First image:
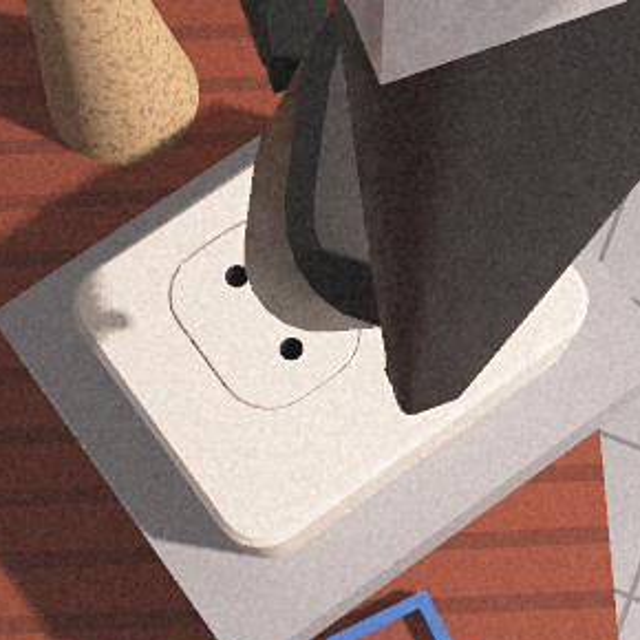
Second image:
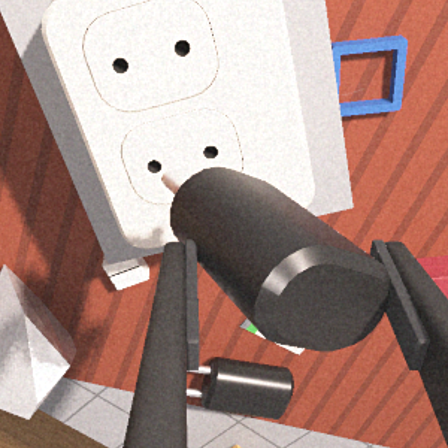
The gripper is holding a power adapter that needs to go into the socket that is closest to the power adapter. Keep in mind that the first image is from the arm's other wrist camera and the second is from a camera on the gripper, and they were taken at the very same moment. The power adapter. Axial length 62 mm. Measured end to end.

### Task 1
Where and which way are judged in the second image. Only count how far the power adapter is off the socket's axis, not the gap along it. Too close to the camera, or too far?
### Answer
Too close.
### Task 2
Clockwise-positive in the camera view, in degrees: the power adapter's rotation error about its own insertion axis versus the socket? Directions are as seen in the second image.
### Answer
43°
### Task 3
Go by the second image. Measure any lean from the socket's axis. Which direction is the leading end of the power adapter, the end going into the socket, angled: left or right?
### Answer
left
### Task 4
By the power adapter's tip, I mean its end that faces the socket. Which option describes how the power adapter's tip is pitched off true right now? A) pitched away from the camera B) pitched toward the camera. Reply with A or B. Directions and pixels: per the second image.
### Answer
A
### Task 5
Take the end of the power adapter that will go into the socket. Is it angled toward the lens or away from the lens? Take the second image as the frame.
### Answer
Away from the lens
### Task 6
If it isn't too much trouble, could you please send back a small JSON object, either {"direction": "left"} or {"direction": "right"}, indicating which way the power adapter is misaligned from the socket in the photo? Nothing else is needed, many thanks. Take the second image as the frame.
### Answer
{"direction": "right"}
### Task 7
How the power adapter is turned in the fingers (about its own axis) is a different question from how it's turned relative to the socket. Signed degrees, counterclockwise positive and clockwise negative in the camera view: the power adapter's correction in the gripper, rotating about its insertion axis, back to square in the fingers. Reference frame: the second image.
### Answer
26°
